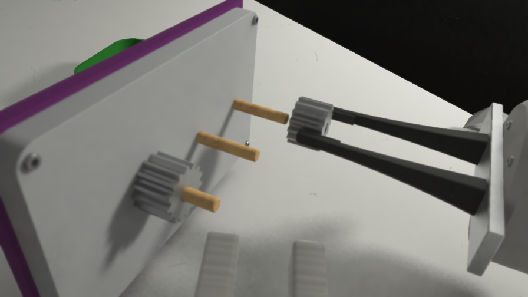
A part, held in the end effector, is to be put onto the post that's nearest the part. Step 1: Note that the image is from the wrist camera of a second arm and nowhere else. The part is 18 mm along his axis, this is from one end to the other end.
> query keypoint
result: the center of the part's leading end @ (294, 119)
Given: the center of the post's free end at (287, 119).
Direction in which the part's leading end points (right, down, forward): [-0.92, -0.29, 0.25]
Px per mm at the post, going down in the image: 1.8
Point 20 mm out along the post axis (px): (320, 129)
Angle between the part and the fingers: 4°
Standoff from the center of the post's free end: 0.45 cm
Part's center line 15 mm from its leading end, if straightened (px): (320, 127)
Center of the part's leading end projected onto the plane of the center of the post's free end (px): (287, 117)

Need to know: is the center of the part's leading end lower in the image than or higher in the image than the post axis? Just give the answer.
Higher

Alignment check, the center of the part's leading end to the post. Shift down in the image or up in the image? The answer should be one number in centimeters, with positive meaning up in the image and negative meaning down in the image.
-0.12

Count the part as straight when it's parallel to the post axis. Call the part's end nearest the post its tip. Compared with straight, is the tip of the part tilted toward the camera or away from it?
The tip is tilted 2° toward the camera.

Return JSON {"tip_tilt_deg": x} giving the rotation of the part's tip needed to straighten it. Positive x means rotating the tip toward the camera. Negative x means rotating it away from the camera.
{"tip_tilt_deg": -2}

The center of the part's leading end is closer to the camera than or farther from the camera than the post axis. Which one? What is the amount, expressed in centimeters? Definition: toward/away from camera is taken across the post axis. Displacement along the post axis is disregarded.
Closer, 0.08 cm
